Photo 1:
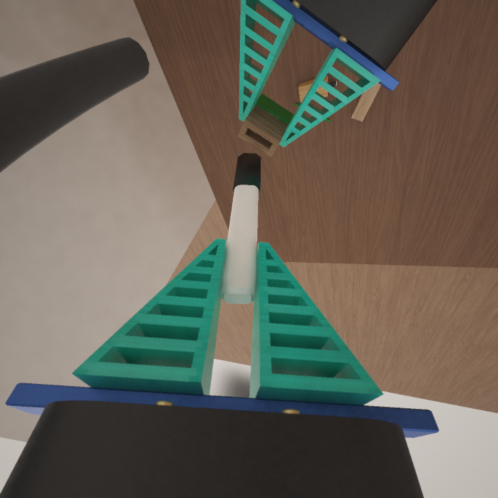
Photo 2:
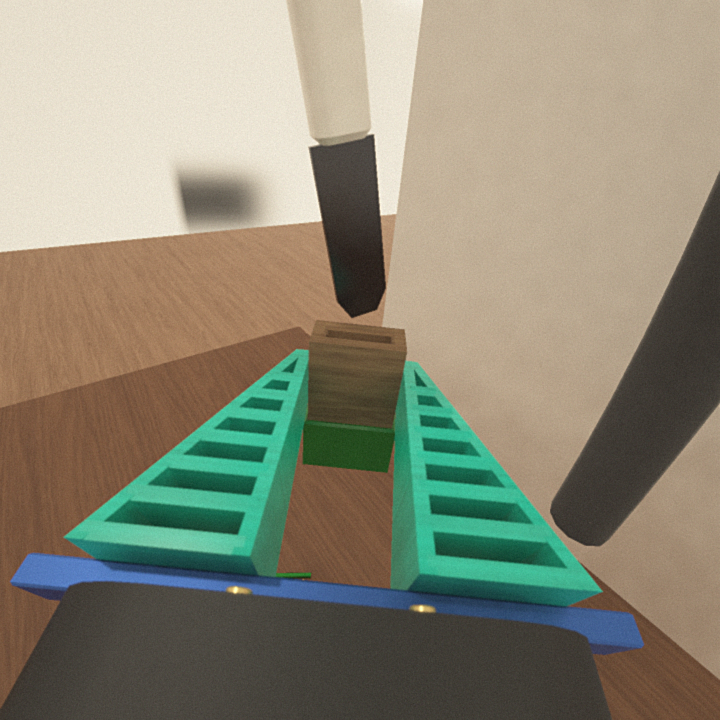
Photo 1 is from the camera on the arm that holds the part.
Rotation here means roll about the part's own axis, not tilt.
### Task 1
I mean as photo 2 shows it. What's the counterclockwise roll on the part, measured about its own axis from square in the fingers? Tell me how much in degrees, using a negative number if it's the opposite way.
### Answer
+5
